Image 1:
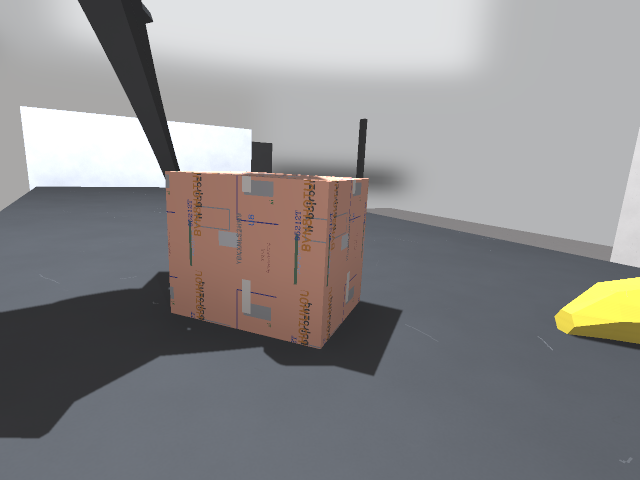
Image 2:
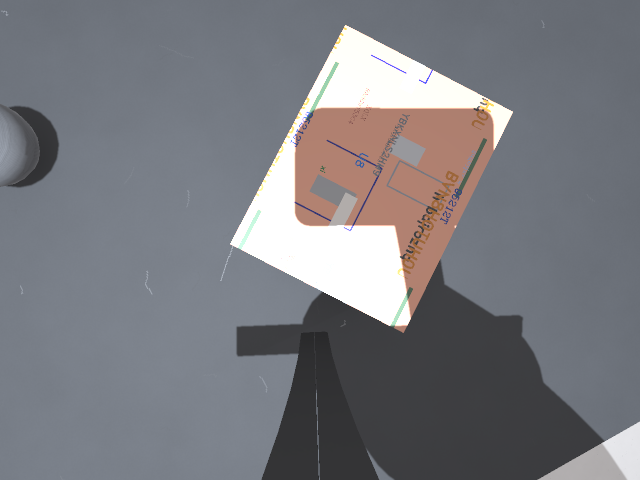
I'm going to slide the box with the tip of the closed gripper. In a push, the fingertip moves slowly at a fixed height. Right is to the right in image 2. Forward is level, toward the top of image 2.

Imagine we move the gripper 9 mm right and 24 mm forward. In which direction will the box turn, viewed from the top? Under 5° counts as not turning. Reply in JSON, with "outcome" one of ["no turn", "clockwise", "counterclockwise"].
{"outcome": "no turn"}

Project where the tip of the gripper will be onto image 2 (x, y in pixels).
(340, 267)
